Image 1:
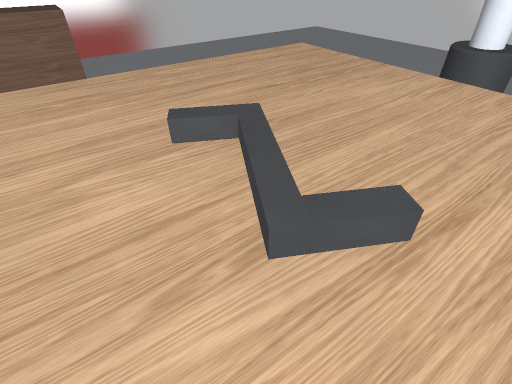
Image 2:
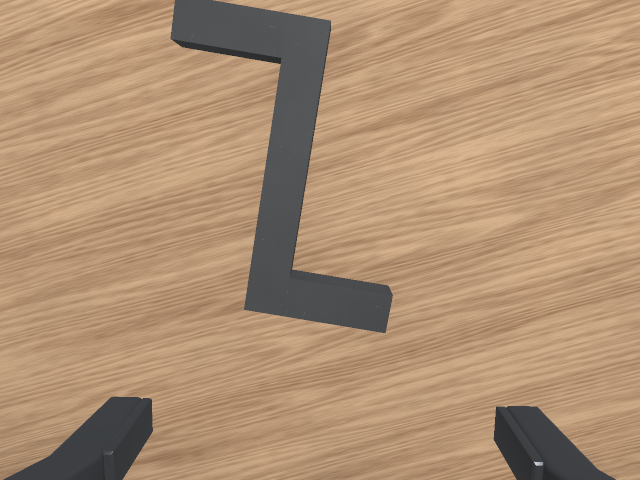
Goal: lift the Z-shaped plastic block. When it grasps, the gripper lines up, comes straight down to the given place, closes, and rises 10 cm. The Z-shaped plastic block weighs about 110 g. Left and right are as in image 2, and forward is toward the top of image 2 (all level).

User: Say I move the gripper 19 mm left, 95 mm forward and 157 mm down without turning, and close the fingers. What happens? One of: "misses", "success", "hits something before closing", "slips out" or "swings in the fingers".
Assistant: success
